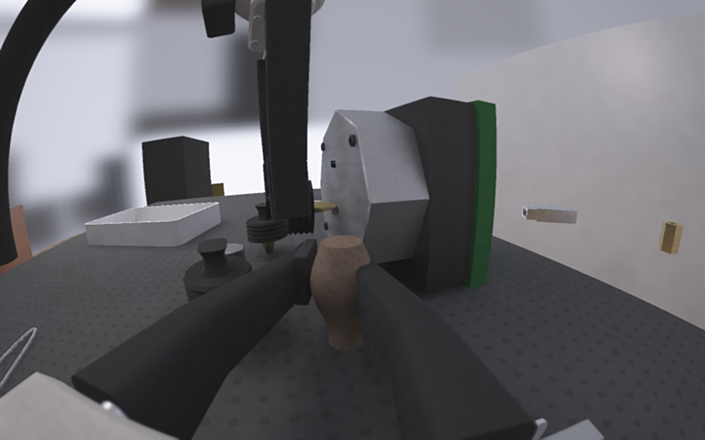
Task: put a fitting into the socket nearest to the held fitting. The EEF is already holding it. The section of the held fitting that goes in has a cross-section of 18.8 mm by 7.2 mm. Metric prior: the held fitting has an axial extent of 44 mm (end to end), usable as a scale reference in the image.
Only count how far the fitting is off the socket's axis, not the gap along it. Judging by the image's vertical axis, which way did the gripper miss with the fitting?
Up
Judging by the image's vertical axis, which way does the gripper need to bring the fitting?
Down
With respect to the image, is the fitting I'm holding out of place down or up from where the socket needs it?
up
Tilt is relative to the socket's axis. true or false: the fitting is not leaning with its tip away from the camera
true
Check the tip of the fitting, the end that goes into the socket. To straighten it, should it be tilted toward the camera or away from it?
Away from it
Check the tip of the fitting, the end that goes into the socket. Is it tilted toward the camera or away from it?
Toward the camera
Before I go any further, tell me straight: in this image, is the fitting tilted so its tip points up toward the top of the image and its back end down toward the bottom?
No
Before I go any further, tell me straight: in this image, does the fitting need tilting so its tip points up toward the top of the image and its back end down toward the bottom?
Yes
